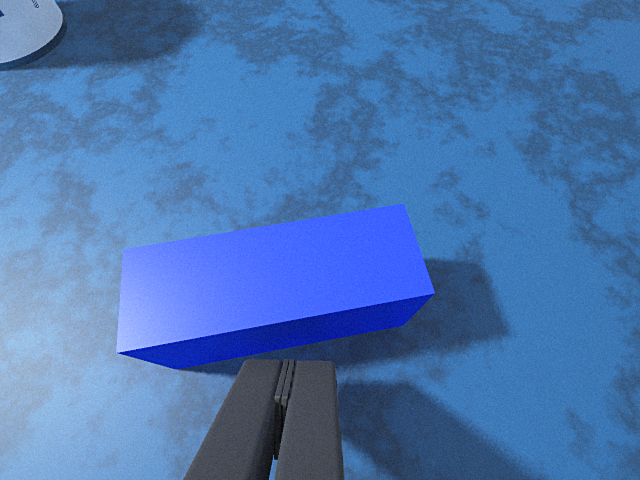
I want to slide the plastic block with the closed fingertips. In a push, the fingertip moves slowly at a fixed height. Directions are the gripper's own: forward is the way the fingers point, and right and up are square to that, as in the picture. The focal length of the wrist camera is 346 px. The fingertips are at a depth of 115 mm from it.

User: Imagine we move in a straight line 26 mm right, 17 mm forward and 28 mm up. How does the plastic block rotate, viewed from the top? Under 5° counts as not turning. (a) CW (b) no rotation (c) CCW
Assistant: c

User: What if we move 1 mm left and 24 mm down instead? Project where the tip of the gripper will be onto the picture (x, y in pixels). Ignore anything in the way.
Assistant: (284, 451)

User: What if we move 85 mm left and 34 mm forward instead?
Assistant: (99, 340)

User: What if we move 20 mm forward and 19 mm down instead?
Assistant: (293, 404)

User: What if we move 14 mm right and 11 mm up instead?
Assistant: (332, 352)

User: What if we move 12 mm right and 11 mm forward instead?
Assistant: (324, 370)

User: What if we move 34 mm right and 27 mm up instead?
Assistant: (395, 306)
